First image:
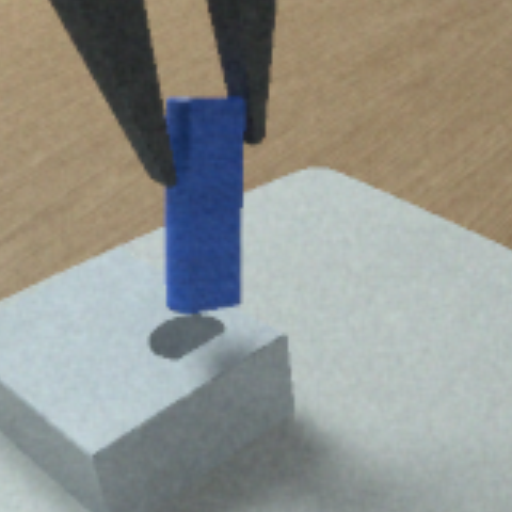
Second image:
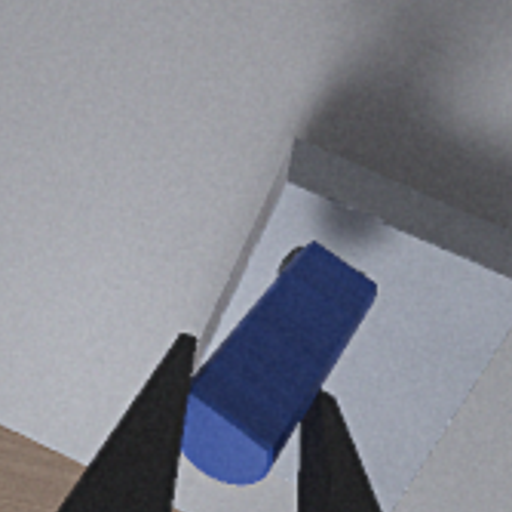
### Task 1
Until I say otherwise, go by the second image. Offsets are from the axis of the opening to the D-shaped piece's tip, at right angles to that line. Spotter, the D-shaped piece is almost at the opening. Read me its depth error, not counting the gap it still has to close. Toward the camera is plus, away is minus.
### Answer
+9.9 mm

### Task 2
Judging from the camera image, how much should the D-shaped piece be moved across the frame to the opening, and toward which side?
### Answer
3.4 mm toward the left

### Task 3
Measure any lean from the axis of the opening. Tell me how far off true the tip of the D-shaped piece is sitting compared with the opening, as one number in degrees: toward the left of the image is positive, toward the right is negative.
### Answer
-20°

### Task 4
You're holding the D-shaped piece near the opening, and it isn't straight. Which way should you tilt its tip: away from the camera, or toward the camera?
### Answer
away

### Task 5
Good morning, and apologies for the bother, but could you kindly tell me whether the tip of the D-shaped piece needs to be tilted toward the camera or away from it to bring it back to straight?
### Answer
Away
